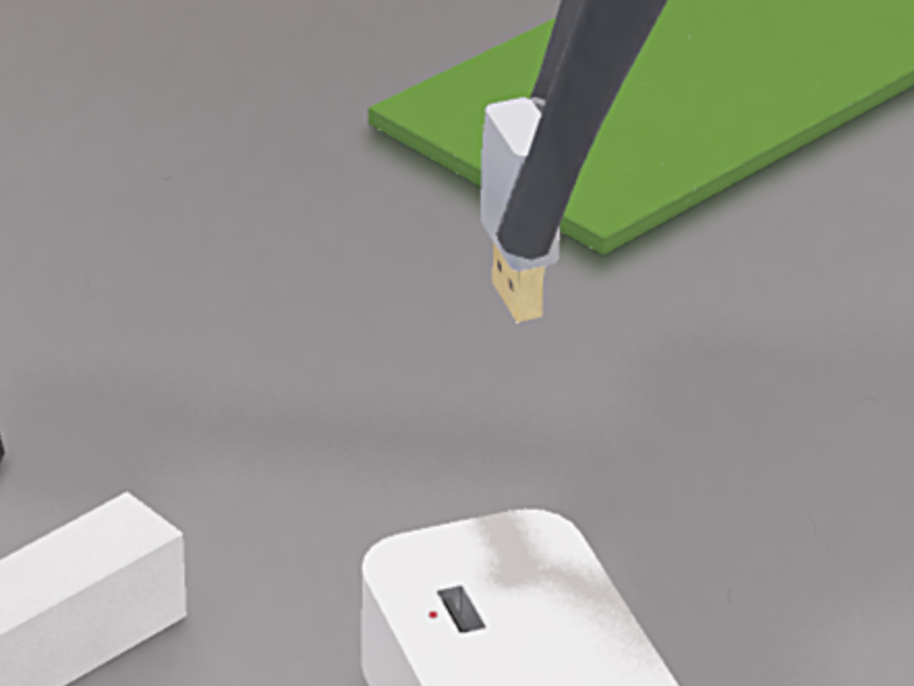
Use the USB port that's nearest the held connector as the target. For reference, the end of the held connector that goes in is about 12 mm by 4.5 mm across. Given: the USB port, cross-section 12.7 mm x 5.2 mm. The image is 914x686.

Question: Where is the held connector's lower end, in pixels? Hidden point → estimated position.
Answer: x=516, y=299

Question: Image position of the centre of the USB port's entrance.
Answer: x=461, y=609

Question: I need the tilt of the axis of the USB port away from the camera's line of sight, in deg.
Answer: 49 degrees

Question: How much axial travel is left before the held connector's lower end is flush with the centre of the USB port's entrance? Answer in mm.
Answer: 66.4 mm

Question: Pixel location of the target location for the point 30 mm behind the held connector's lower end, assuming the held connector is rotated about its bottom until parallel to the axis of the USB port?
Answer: x=525, y=146

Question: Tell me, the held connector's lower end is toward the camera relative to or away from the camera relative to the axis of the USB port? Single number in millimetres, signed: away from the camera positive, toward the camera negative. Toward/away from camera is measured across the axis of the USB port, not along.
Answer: 3.7

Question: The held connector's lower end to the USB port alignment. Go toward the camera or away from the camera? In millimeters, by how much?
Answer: Toward, 3.7 mm

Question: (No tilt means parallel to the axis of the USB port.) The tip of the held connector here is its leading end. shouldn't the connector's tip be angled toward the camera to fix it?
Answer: yes

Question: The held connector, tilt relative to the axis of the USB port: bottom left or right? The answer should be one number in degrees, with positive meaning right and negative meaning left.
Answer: 1

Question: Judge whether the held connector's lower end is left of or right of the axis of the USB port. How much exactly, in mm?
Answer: Right, 7.1 mm

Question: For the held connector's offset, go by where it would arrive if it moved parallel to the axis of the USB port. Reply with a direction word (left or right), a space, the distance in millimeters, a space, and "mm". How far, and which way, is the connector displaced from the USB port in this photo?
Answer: right 7.1 mm

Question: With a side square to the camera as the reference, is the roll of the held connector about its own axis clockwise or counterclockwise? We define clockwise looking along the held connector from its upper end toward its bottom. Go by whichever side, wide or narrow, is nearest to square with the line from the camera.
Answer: Counterclockwise

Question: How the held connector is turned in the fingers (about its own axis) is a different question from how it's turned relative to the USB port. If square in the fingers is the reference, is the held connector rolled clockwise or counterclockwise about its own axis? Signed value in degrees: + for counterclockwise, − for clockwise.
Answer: 25
